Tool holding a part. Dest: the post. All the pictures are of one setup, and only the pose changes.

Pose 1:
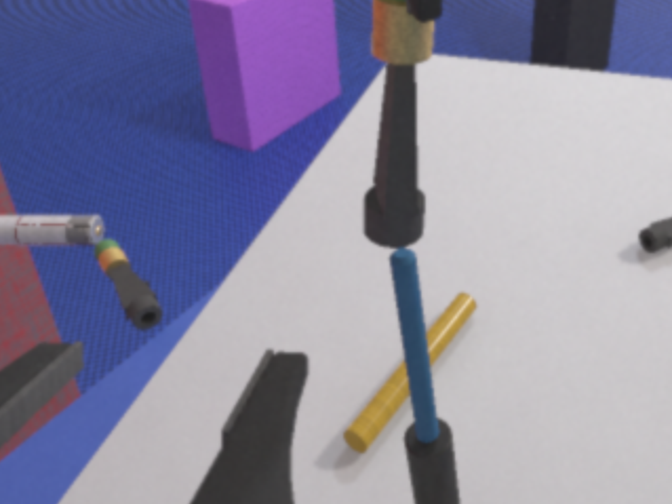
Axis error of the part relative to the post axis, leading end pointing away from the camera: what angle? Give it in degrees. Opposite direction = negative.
-1
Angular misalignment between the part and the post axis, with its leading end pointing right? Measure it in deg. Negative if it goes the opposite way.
-9
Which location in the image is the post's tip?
[402, 252]
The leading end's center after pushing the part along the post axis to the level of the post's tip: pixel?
[398, 262]
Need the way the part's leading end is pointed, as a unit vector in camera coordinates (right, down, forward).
[-0.08, 0.88, 0.48]
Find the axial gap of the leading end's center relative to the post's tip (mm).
8.6 mm

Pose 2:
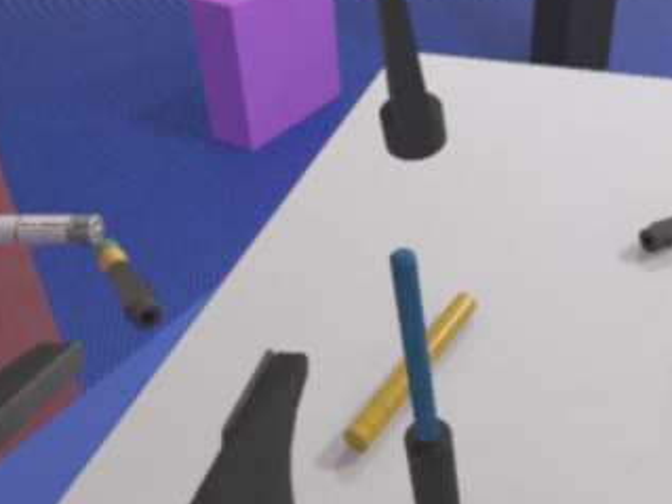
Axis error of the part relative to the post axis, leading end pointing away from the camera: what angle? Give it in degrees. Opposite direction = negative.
+8
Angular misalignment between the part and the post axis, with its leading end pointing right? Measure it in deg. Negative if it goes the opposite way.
+3
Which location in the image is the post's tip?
[402, 252]
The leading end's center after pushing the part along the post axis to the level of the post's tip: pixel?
[428, 243]
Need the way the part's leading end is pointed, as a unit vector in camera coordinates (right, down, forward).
[0.10, 0.76, 0.64]
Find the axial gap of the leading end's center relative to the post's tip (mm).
26.8 mm

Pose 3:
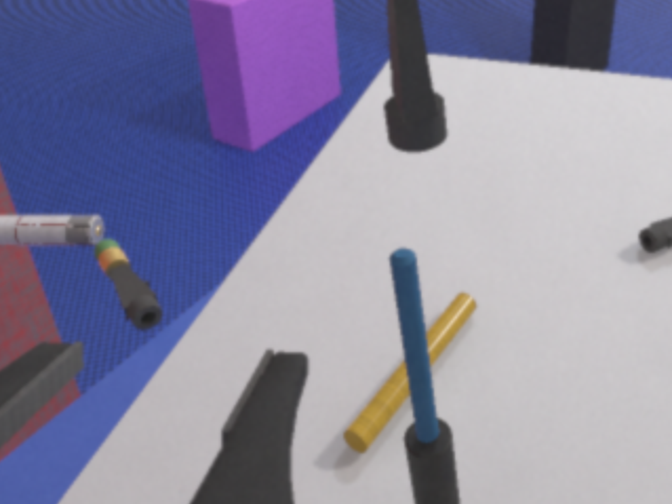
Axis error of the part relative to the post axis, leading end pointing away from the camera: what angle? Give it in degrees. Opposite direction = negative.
0
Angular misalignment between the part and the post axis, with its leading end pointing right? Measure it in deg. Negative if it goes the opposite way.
0
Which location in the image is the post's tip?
[402, 252]
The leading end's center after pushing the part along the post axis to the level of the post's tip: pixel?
[428, 226]
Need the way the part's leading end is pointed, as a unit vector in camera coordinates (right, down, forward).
[0.07, 0.85, 0.52]
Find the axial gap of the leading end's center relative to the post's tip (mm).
23.9 mm

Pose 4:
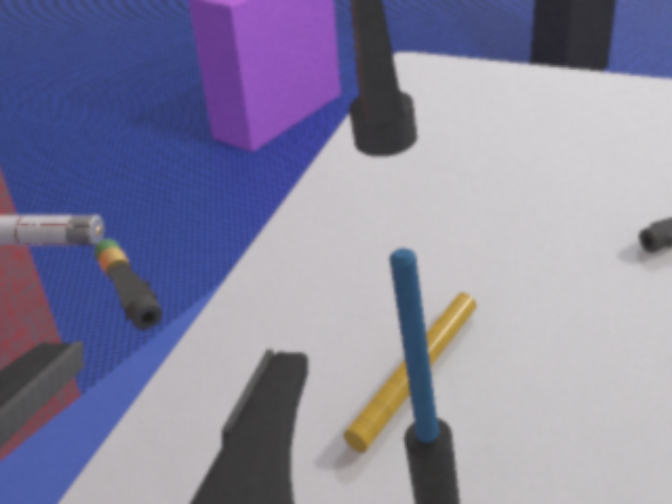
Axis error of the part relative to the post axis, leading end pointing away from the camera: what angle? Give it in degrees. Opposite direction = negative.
0
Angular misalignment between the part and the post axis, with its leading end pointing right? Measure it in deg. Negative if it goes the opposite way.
0
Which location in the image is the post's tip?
[402, 252]
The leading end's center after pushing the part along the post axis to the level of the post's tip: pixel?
[402, 252]
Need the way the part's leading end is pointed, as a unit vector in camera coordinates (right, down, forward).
[0.07, 0.85, 0.52]
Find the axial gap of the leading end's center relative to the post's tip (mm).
28.9 mm

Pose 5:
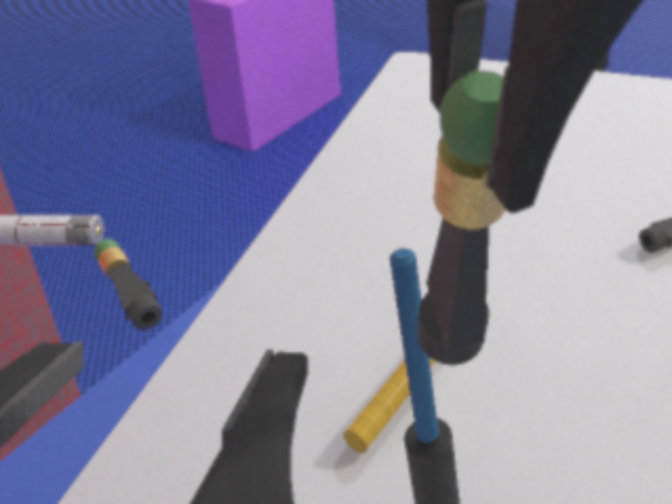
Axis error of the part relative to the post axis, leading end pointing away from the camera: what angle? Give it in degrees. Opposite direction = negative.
+16
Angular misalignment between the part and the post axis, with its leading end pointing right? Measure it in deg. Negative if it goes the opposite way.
-6
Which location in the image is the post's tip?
[402, 252]
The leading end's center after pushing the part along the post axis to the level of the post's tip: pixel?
[451, 341]
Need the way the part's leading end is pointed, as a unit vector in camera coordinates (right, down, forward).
[-0.08, 0.69, 0.72]
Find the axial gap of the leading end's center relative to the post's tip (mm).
1.9 mm

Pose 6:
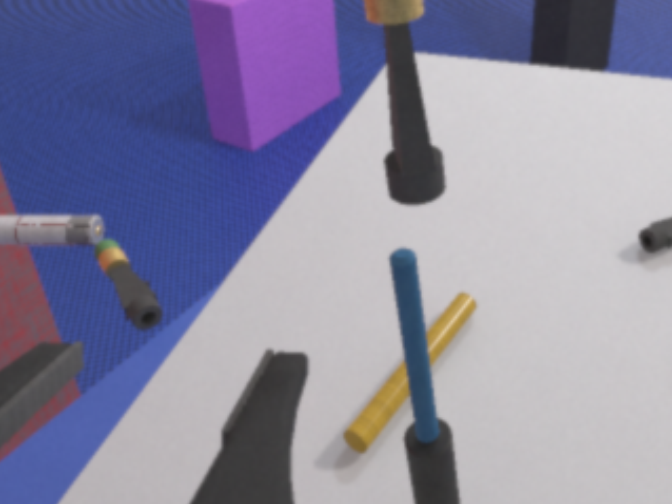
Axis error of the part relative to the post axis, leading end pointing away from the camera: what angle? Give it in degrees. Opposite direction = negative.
-3
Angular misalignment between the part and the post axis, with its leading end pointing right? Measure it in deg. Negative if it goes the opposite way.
0
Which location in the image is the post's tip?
[402, 252]
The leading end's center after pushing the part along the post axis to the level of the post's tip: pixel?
[422, 232]
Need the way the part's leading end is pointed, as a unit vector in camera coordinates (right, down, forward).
[0.08, 0.88, 0.47]
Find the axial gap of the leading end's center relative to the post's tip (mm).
11.8 mm

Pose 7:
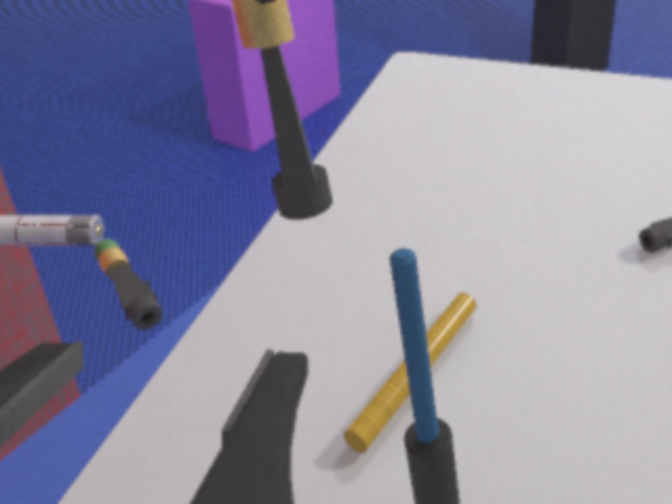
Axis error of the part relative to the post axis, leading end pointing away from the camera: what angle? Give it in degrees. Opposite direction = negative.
-9
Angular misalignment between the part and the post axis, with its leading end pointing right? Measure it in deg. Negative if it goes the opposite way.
+1
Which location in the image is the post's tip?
[402, 252]
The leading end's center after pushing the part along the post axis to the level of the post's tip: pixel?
[309, 220]
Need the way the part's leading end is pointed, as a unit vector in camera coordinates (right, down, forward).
[0.12, 0.91, 0.39]
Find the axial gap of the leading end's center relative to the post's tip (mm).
3.8 mm

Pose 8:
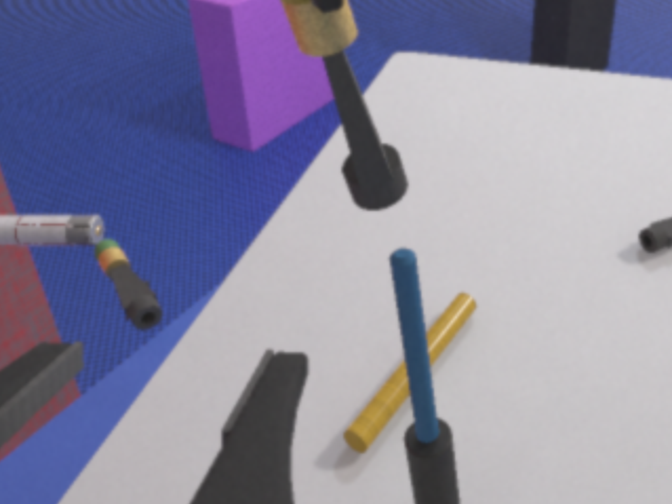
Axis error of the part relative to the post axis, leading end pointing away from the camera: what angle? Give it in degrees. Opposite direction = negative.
+9
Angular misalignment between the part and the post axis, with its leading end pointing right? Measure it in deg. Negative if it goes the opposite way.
+7
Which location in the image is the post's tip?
[402, 252]
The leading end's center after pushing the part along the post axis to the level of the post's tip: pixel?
[387, 235]
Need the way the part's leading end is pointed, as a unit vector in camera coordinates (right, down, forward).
[0.17, 0.73, 0.66]
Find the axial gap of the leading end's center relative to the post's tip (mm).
12.6 mm
